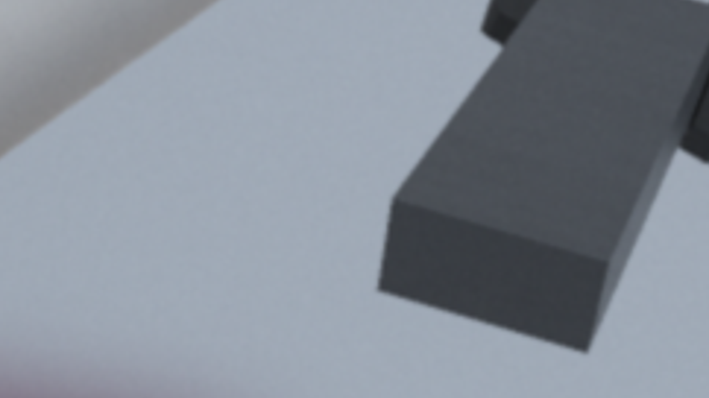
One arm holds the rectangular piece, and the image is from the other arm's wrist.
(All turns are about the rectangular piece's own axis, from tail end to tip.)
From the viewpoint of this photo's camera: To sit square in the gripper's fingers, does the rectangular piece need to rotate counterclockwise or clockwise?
Clockwise
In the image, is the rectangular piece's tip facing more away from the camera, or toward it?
Toward
